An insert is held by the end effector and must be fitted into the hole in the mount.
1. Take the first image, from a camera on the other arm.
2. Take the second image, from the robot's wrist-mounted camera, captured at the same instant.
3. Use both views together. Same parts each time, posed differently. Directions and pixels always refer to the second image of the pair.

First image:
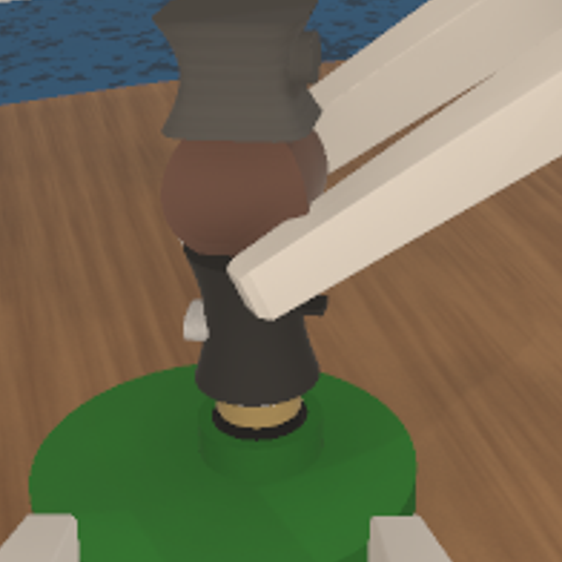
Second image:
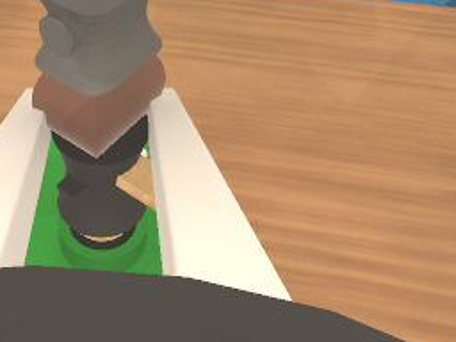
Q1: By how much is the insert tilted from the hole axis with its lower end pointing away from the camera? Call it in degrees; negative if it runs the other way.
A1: 0
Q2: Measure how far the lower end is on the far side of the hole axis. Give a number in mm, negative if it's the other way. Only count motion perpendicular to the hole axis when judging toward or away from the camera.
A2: 0.0
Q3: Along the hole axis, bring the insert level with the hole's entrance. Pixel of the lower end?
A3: [102, 220]

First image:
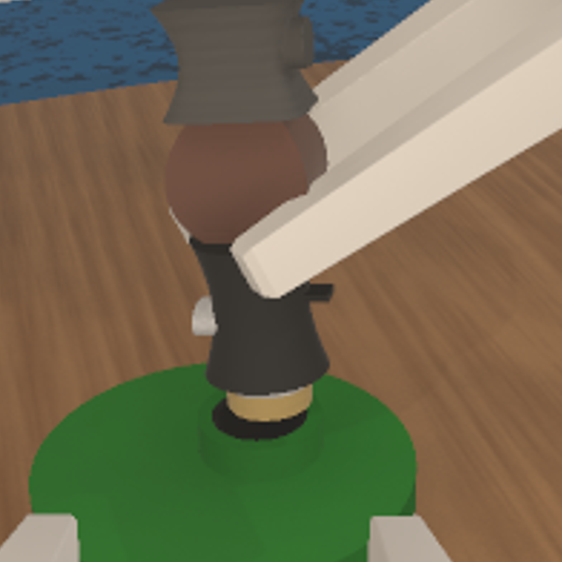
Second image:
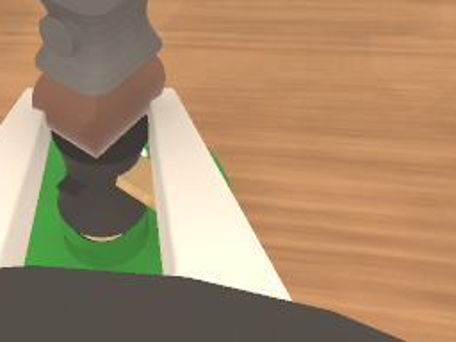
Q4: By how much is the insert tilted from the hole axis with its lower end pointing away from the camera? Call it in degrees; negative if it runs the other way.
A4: 1
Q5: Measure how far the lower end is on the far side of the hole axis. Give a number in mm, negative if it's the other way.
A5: -2.3
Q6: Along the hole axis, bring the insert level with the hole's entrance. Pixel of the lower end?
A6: [103, 220]
